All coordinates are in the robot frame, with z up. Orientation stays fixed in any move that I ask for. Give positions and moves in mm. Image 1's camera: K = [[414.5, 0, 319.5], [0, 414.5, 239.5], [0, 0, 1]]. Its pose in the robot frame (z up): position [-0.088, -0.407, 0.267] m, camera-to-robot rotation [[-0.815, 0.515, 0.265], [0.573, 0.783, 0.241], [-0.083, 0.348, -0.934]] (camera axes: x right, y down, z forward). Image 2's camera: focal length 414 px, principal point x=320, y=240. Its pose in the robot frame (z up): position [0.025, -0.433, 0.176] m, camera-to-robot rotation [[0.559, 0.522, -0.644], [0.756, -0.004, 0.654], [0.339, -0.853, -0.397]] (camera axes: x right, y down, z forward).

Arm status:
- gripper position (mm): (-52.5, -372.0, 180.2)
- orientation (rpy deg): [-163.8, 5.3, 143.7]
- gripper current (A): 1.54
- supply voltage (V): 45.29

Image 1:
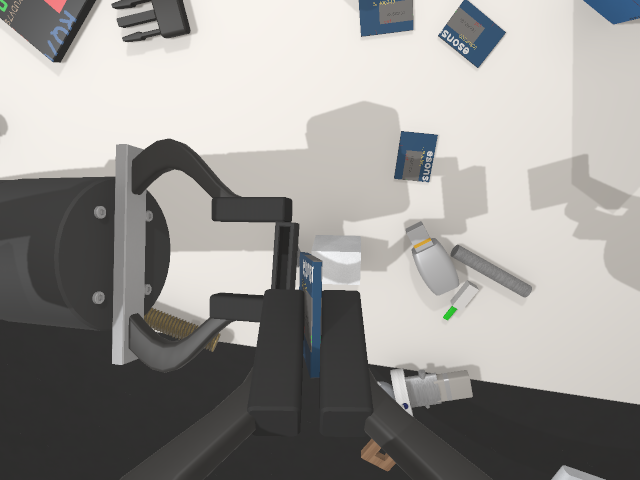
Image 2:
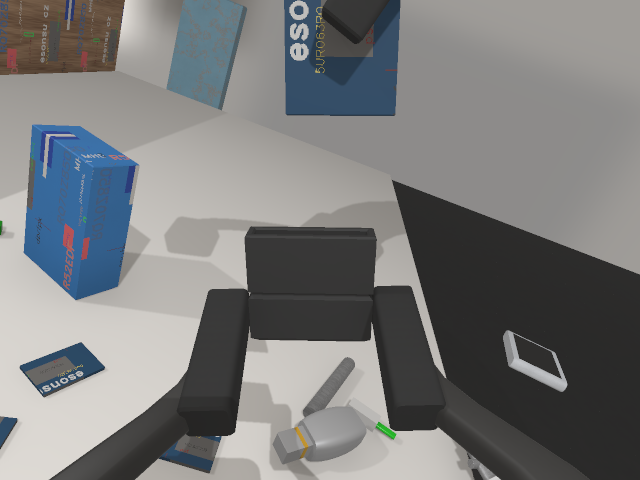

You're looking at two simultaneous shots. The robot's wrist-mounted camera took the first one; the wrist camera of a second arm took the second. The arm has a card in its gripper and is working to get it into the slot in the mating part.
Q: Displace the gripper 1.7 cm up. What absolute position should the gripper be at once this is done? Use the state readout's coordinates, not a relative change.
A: (-52.5, -372.0, 197.2)
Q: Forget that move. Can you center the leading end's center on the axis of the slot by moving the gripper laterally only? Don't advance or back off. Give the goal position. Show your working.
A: Now at (-52.5, -372.0, 180.2)
Move by (3.0, -9.9, -1.6)
x: -52.5 + 3.0 = -49.5
y: -372.0 - 9.9 = -381.9
z: 180.2 - 1.6 = 178.6
Final answer: (-49.5, -381.9, 178.6)
